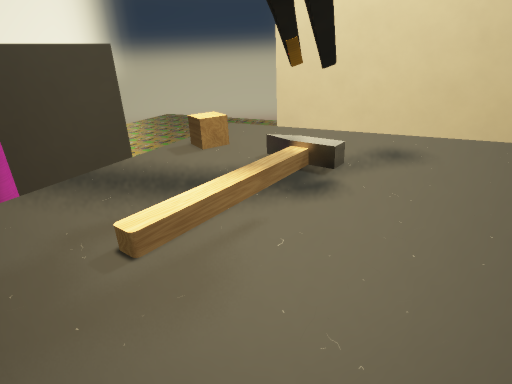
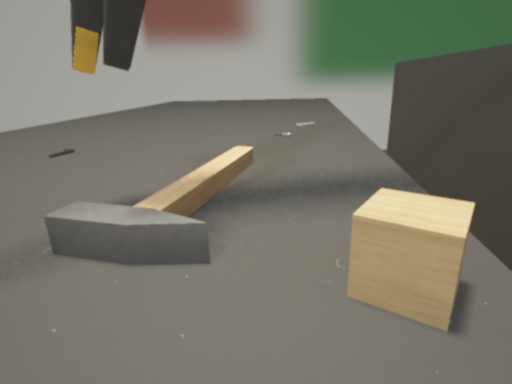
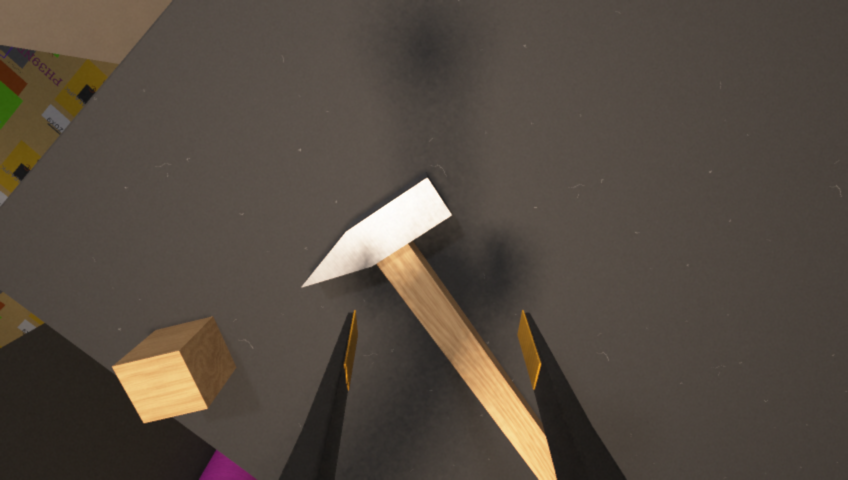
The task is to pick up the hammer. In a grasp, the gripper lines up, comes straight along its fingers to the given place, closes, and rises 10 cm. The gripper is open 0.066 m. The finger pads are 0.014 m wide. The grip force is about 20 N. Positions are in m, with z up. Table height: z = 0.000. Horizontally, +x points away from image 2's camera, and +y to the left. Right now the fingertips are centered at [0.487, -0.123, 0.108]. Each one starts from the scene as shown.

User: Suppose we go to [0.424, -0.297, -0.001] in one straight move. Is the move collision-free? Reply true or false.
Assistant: false

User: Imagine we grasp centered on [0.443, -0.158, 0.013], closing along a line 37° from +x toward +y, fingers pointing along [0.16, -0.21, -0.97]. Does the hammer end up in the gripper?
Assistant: No.

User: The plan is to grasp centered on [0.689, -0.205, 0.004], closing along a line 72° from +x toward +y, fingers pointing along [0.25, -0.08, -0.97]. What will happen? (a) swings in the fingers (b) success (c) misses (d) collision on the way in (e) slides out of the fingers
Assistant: a

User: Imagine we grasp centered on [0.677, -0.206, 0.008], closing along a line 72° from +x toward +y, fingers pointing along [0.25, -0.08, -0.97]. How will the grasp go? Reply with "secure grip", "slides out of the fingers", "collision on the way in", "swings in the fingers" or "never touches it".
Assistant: swings in the fingers

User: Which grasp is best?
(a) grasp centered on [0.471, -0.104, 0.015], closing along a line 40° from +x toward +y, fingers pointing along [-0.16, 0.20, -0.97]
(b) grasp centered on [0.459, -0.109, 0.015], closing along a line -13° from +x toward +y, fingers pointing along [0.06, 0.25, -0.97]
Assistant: (b)

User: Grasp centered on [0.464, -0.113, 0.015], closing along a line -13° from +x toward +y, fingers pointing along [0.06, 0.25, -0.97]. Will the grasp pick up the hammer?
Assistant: Yes

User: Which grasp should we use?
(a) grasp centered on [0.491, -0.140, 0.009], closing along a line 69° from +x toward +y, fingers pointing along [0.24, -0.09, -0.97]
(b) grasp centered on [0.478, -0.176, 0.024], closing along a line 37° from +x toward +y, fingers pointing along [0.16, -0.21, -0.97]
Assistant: (a)

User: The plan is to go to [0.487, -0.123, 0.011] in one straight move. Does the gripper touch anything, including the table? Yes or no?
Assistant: Yes
